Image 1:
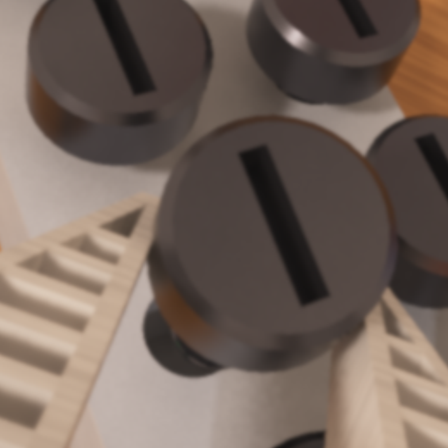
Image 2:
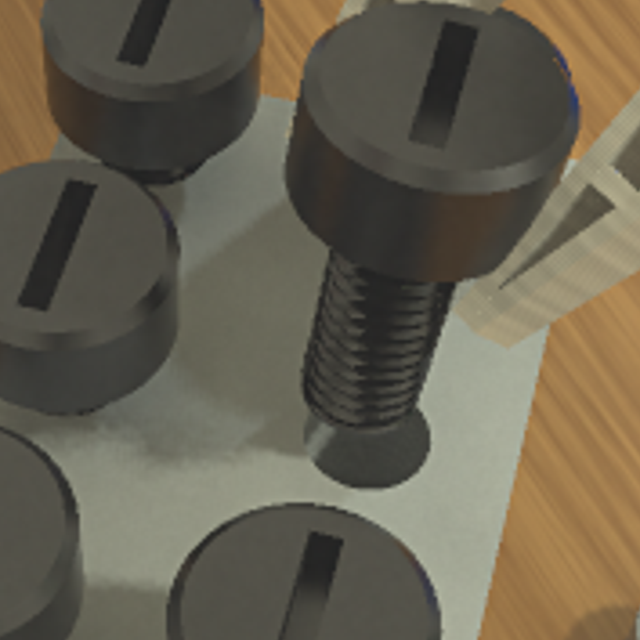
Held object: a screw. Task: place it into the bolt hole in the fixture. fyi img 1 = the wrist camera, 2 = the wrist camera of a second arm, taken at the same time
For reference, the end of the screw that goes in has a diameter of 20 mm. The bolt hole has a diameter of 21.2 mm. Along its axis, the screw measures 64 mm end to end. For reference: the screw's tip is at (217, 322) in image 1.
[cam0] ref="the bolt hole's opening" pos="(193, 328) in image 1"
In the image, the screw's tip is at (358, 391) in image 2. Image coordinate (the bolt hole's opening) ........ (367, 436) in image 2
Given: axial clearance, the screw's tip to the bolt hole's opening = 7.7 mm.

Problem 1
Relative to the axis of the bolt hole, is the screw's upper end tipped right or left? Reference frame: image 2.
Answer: Right
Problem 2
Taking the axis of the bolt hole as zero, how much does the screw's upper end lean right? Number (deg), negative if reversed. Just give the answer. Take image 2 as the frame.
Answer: 4.1
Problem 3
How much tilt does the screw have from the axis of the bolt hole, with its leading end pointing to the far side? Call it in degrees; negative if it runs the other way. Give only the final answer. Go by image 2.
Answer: -6.3
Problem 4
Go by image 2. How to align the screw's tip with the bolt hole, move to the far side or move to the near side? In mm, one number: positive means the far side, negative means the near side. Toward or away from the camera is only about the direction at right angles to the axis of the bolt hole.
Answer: -3
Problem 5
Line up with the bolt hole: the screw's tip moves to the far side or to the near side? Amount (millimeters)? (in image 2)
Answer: 3 mm to the near side
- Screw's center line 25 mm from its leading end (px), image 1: (239, 290)
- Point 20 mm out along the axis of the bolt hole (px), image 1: (209, 291)
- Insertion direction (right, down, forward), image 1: [-0.25, 0.55, 0.80]
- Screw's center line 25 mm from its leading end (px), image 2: (388, 285)
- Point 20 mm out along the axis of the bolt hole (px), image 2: (379, 365)
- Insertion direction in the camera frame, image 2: [0.01, 0.49, 0.87]
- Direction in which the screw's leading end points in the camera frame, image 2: [-0.08, 0.56, 0.82]
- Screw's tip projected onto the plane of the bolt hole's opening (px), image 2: (354, 418)
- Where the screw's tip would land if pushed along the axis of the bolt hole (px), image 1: (211, 336)
